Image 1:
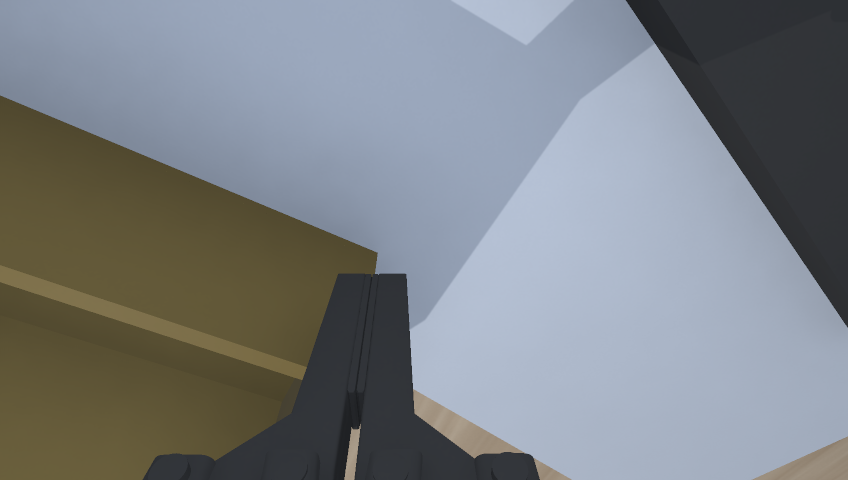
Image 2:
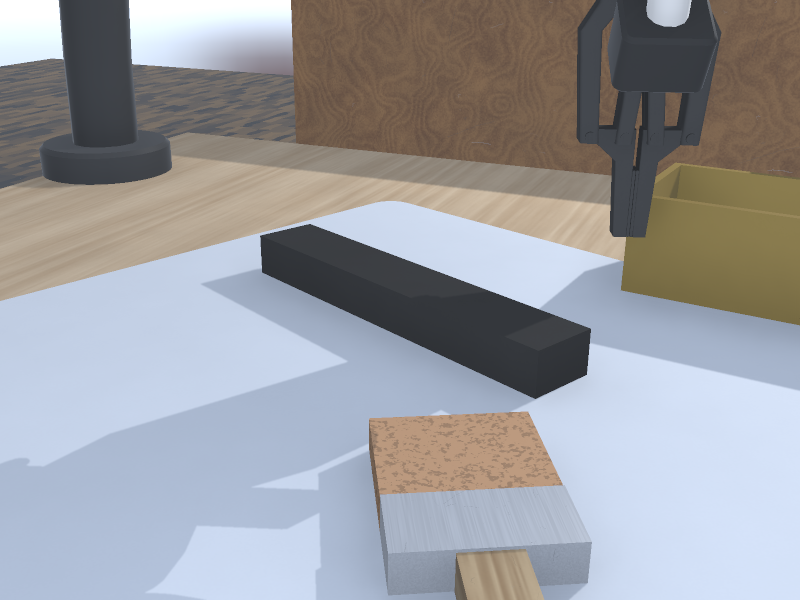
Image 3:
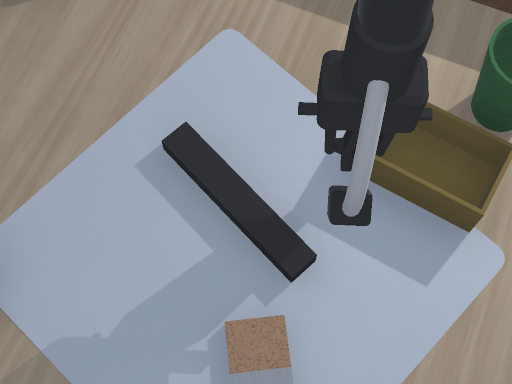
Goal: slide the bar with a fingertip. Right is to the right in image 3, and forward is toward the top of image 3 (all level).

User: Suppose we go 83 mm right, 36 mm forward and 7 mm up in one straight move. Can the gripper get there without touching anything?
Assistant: No
